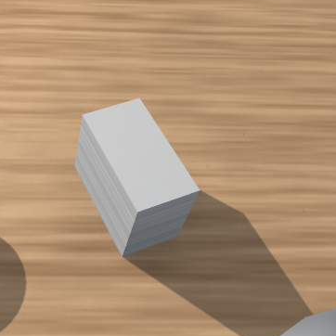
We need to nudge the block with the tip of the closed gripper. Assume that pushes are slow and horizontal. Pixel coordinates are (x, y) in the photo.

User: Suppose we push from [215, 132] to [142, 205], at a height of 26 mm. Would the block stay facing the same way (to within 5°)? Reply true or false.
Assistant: false
